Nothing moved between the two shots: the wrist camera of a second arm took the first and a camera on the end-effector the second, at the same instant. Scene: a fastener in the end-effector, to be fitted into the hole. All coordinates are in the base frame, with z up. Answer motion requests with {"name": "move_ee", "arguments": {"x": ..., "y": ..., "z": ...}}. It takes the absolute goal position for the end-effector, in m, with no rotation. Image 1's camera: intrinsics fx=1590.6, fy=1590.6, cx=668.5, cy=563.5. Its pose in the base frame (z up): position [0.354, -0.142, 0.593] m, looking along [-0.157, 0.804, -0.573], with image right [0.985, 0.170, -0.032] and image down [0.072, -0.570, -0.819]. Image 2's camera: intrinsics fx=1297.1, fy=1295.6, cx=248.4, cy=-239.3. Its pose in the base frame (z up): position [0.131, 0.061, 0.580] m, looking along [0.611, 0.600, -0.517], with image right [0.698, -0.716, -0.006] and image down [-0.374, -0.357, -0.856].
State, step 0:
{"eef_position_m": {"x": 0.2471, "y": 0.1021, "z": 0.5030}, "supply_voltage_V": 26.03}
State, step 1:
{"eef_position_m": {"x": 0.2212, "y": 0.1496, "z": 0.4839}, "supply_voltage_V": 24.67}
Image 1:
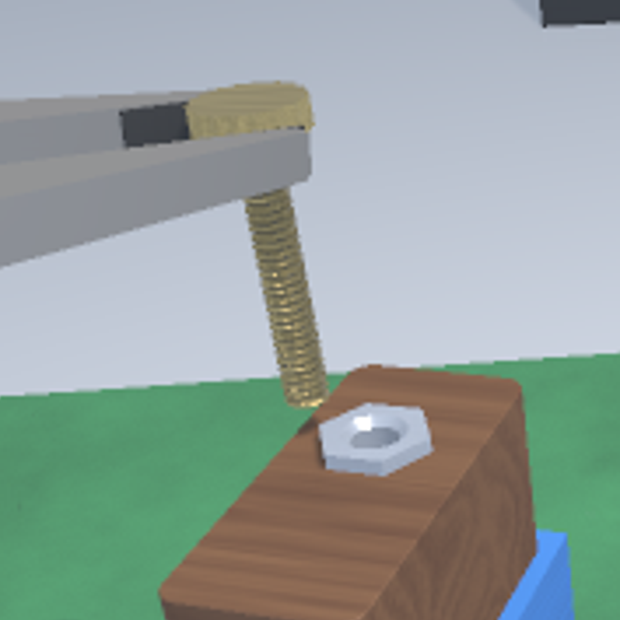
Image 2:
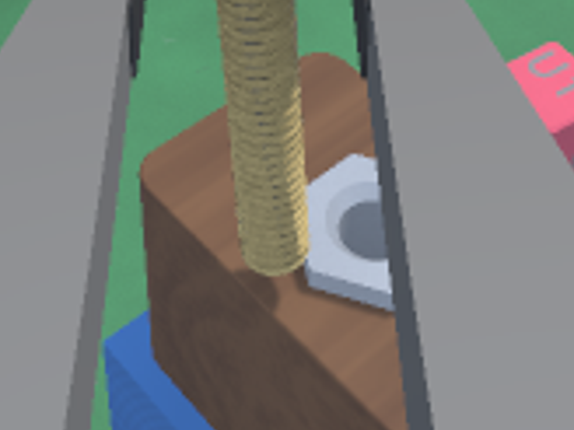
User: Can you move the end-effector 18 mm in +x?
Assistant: {"name": "move_ee", "arguments": {"x": 0.2392, "y": 0.1496, "z": 0.4839}}

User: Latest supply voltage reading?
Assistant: 24.67 V
